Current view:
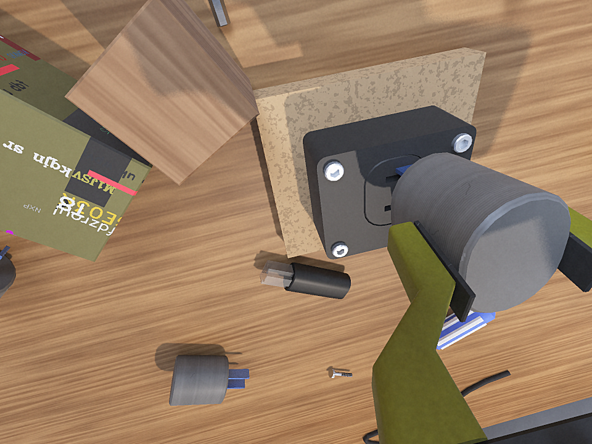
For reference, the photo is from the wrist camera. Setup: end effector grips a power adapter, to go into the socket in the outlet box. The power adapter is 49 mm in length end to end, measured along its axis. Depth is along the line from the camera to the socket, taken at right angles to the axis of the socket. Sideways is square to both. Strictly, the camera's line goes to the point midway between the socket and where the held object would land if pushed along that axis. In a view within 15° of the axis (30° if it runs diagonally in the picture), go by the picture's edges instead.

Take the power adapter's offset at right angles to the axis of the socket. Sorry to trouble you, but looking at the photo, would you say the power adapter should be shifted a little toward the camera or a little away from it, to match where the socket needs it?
away
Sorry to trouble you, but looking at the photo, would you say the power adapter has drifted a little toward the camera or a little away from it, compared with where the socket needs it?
toward
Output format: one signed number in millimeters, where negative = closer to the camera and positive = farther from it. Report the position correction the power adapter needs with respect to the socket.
1.5
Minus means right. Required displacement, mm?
4.2 mm
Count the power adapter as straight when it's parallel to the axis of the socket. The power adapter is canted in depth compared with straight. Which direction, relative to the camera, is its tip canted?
Away from the camera
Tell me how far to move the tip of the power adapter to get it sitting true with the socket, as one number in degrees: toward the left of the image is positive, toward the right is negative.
-7°
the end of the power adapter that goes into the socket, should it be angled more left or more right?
right
